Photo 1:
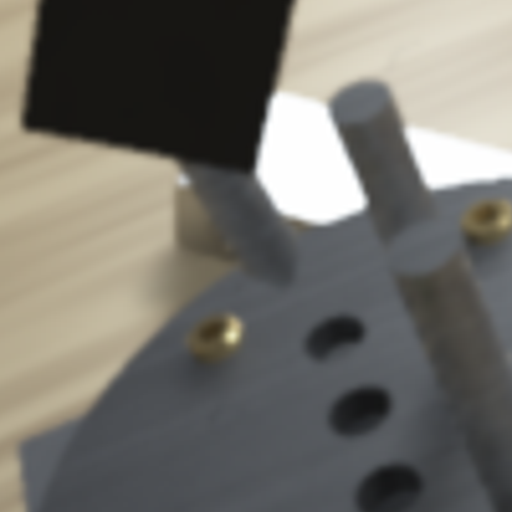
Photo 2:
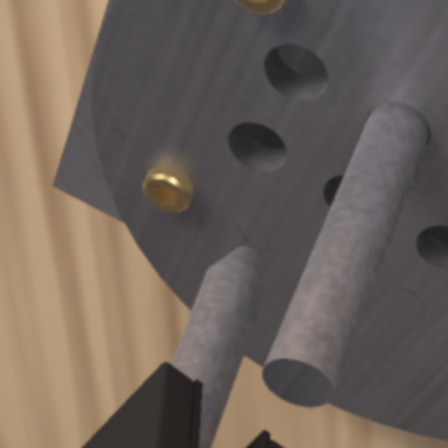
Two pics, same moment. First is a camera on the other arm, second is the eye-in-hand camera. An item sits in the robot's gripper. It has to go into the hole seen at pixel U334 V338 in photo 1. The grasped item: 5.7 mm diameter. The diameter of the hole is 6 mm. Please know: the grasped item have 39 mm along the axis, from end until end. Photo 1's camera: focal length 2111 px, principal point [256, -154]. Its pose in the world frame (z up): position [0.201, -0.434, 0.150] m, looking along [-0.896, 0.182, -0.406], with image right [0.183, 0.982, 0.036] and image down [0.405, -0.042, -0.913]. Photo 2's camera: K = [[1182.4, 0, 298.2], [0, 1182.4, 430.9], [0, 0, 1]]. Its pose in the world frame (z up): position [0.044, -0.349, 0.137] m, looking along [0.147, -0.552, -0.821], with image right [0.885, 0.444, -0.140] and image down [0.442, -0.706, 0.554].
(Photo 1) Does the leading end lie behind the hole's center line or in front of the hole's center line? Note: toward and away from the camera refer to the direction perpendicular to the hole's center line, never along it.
In front

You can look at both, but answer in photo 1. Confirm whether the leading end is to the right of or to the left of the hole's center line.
Left

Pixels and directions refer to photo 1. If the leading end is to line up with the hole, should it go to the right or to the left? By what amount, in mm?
1.8 mm right

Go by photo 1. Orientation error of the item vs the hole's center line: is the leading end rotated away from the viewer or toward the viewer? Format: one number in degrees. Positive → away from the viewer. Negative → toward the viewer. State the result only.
4

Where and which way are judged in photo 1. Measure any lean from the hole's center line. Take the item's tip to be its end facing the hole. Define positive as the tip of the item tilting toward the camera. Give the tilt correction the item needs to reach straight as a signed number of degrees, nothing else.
4

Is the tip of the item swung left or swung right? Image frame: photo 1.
It's swung right.

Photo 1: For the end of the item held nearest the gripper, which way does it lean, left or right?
left
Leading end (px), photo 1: [285, 279]
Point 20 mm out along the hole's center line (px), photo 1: [260, 175]
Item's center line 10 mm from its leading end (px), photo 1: [239, 203]
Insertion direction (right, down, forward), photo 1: [0.35, 0.83, 0.44]
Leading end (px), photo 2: [247, 254]
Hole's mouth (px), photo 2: [257, 147]
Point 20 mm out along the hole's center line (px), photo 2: [183, 298]
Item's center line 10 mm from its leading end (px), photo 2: [214, 341]
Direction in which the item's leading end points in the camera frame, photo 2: [0.27, -0.84, 0.46]
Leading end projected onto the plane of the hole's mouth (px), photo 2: [283, 174]
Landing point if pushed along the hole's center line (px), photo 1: [327, 368]
